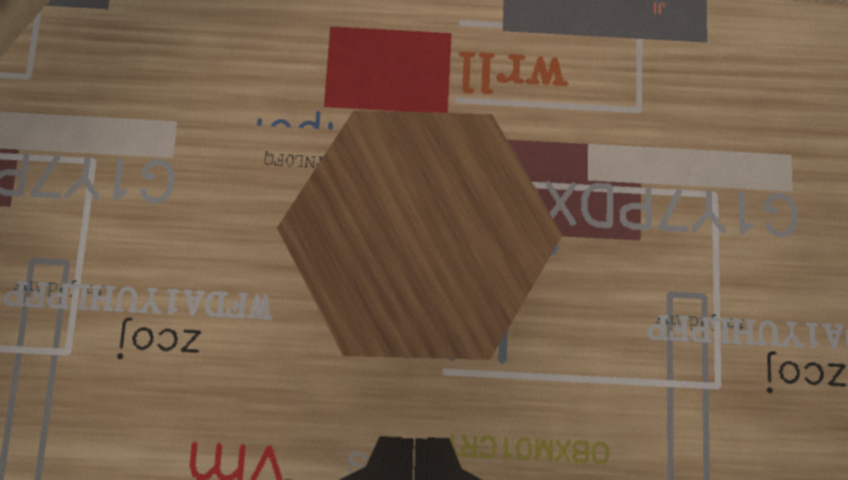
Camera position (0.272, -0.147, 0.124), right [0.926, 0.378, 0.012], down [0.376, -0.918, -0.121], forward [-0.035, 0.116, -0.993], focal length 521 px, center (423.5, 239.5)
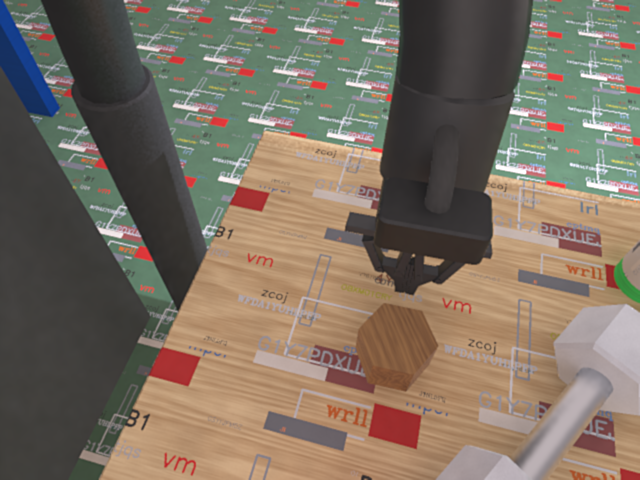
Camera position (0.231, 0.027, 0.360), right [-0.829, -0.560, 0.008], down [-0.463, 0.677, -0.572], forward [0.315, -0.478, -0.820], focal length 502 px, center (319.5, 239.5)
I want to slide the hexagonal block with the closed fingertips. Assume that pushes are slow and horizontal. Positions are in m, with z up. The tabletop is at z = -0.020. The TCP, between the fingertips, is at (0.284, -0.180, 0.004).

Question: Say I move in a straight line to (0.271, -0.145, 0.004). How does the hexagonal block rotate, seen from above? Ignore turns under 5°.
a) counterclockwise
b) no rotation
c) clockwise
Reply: b
